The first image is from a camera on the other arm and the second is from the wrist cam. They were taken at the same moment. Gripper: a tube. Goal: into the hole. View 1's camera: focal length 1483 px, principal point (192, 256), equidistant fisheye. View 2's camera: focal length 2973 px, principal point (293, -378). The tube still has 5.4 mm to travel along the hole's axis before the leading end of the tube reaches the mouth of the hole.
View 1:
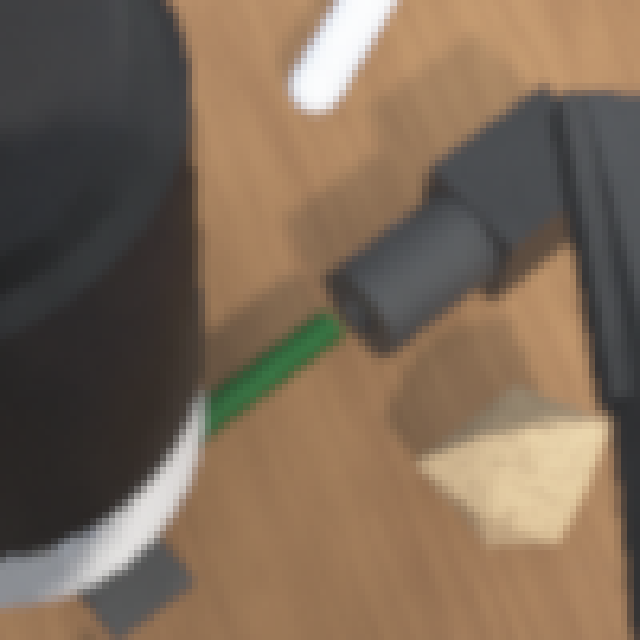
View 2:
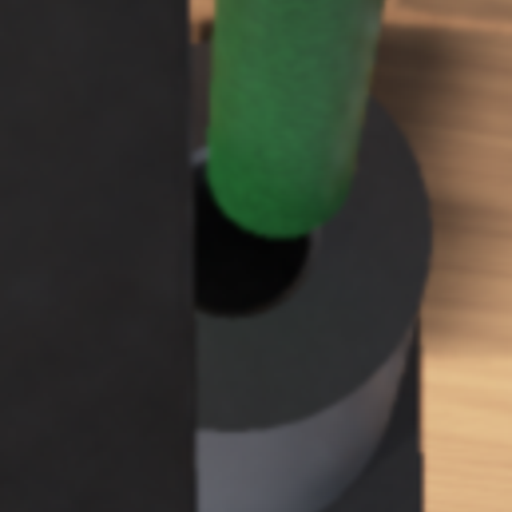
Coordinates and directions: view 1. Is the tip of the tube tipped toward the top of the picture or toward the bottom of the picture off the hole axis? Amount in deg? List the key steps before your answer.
Tip at (332, 324)
30 mm back along its center line: (231, 398)
If it were straight, that would be at (231, 398)
The difference has a component of 0.0 px toward the bottom of the picture
At about 4.43 px/mm, that's 0.0 / 4.43 = 0.0 mm
Its back end leans asin(0.0 / 30) = 0° that way
Final answer: 0 deg

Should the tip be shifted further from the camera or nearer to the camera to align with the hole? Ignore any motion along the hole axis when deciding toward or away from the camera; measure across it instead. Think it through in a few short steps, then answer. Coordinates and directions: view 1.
View 1: tip at (332, 324), hole at (358, 314)
View 2: tip at (280, 165), hole at (232, 229)
Let g be the gap along the axis, d the offset away from view 1's camera, and s the offset downward in view 1
s ≈ -1.9 mm
In view 1 it looks 6.2 mm out along the axis: 0.94 g + 0.35 d = 6.2
In view 2 it looks 4.0 mm out along the axis: 0.28 g + 0.93 d + 0.24 s = 4.0
Solving: g = 5.4 mm, d = 3.2 mm
Final answer: Nearer
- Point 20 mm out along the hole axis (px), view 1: (292, 364)
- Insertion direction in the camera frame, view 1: [0.79, -0.55, 0.29]
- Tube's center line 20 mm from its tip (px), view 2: (293, 51)
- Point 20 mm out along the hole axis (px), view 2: (239, 125)
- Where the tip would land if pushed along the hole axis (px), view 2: (277, 192)
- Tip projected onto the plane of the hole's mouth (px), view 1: (350, 311)
